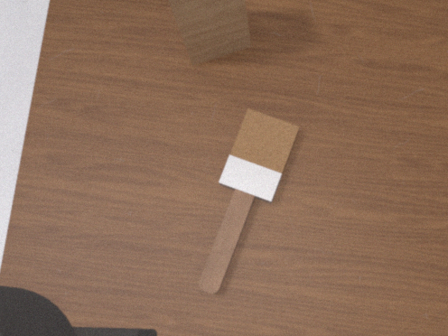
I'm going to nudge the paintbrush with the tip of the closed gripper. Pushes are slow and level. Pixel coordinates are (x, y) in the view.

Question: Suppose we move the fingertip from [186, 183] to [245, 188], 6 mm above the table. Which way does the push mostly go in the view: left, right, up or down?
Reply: right

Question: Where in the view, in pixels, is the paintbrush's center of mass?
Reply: [247, 187]

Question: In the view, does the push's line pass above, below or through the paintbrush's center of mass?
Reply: Through it

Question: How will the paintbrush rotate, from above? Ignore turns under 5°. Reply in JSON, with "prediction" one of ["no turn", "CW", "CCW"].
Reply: {"prediction": "no turn"}
